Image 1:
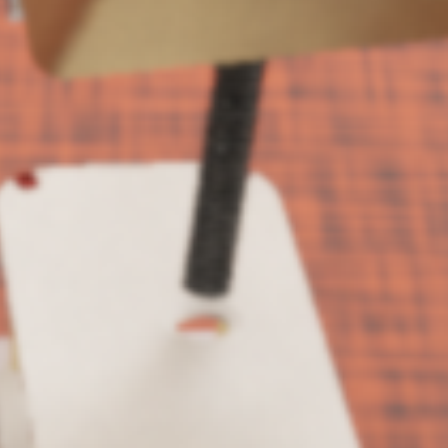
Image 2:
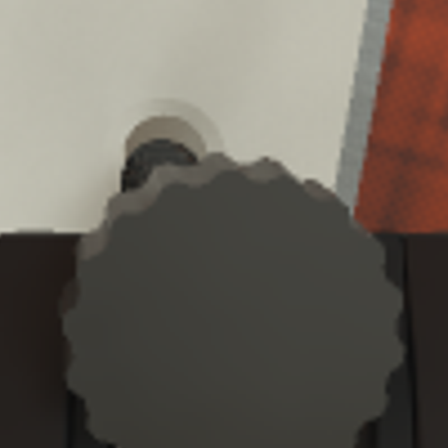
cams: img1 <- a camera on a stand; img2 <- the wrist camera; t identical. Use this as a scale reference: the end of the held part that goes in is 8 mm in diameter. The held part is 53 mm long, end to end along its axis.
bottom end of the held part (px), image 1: (205, 290)
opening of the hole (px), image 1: (202, 319)
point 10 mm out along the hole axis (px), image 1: (204, 259)
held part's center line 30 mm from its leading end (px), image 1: (235, 98)
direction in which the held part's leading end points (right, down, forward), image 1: [-0.13, 0.94, 0.31]
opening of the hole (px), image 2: (164, 159)
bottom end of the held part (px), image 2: (161, 179)
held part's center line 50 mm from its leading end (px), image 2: (230, 328)
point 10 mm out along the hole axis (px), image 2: (157, 183)
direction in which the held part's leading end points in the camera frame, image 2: [-0.14, -0.12, 0.98]
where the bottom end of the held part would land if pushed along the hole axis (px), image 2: (164, 166)
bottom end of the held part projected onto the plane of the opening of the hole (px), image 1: (204, 321)
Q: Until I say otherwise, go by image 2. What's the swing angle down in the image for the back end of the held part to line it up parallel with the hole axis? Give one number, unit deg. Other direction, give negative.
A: 4
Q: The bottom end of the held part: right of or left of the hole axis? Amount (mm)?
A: 0.0 mm
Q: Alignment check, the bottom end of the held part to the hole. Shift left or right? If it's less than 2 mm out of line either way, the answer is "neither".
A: neither
